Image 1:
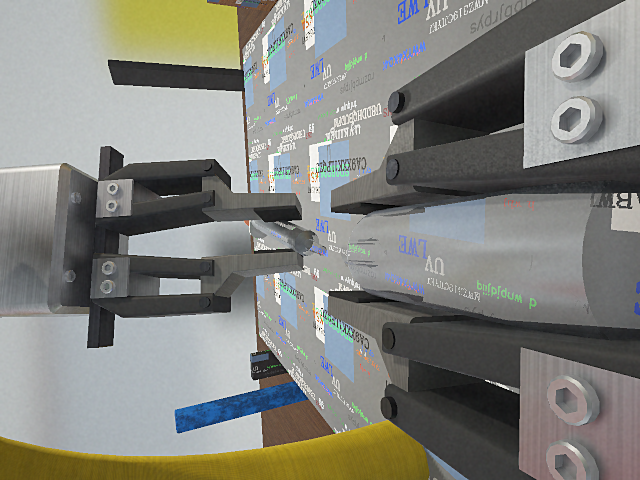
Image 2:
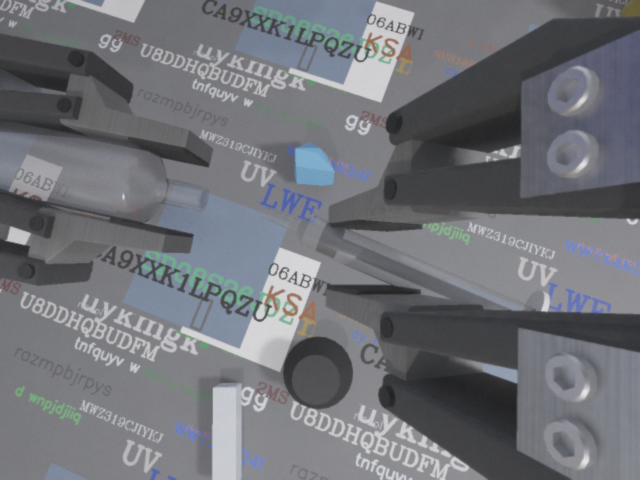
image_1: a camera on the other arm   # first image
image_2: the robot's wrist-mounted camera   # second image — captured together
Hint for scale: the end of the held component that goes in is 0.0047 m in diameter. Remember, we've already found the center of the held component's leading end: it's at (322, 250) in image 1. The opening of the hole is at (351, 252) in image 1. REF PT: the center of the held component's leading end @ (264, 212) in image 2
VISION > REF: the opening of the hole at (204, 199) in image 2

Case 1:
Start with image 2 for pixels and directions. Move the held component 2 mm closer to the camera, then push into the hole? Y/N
No. That move goes the wrong way. Swing the held component's rear end 11° up in the image, pivoting on its tip. Shift the held component 2 mm farther from the camera. Then slide it straight in.
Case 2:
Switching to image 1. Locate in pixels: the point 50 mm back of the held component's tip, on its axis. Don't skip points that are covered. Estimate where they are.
(281, 230)
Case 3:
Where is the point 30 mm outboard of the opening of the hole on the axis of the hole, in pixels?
(316, 251)
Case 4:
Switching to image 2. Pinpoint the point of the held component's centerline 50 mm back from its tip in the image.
(409, 273)
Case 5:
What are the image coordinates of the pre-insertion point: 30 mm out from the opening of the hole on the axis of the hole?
(291, 217)
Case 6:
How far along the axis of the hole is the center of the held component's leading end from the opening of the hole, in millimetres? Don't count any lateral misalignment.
21 mm
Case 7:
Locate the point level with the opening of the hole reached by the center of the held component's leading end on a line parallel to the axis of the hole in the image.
(202, 199)
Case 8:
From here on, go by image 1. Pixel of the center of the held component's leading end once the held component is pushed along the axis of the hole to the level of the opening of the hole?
(347, 251)
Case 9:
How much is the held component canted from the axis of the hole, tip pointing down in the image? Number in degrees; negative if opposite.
11
